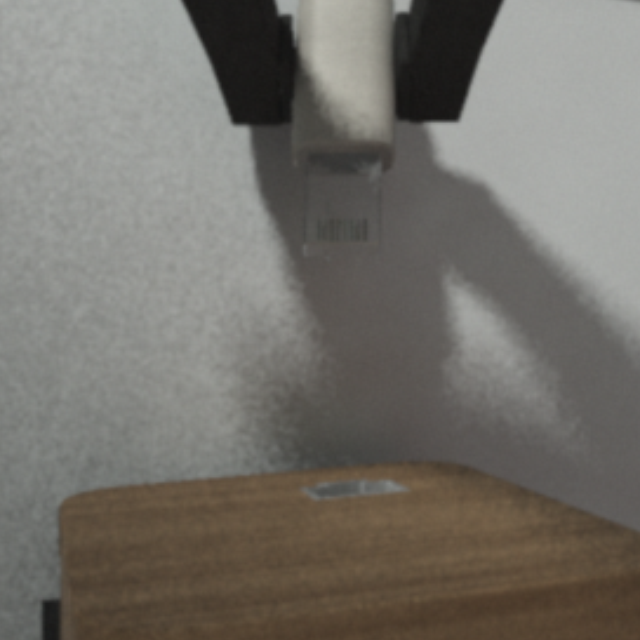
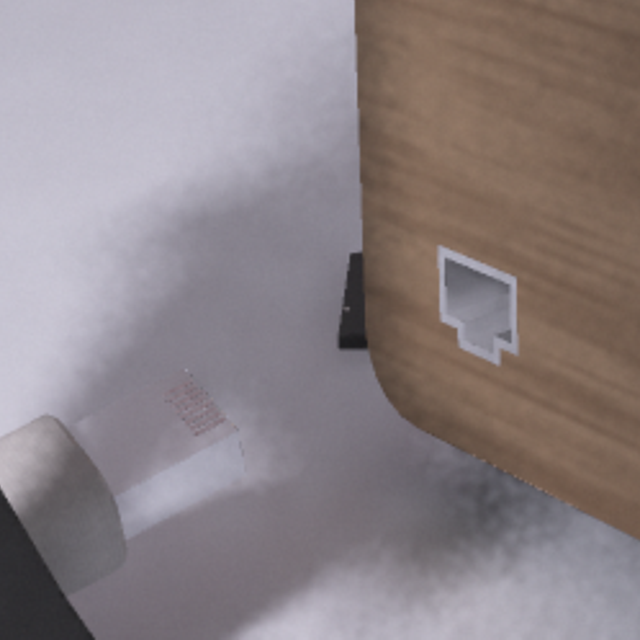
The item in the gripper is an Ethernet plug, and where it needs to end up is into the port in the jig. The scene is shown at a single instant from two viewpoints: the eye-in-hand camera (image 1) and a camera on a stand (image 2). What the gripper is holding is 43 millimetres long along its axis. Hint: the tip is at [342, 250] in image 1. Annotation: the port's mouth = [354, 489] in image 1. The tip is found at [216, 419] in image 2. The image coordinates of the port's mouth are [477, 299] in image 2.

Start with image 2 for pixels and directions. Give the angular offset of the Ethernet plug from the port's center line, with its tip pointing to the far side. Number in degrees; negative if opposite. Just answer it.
-13
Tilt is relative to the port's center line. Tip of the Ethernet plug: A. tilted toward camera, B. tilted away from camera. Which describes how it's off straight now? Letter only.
A
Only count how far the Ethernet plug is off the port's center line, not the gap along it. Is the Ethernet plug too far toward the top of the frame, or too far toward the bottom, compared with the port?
Too far toward the bottom
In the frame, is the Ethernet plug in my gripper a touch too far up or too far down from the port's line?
down
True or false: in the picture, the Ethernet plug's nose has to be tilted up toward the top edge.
False
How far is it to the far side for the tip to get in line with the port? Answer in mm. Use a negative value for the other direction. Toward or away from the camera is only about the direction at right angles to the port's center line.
-3
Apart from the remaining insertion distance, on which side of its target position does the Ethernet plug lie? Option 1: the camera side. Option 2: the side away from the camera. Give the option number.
2
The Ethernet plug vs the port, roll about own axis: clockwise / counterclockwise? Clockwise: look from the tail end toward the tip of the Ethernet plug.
Clockwise
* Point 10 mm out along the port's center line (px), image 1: [351, 418]
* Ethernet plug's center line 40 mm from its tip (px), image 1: [346, 23]
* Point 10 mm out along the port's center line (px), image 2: [406, 322]
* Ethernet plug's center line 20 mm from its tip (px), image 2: [44, 510]
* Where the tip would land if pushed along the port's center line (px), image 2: [474, 334]
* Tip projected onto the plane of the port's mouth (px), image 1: [350, 483]
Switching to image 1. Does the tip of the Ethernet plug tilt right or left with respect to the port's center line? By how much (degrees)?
Left, 3°
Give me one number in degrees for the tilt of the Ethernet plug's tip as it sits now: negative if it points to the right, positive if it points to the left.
+3°
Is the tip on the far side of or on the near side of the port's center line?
Far side
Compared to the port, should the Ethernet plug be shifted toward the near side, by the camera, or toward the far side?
Toward the near side, 4 mm.
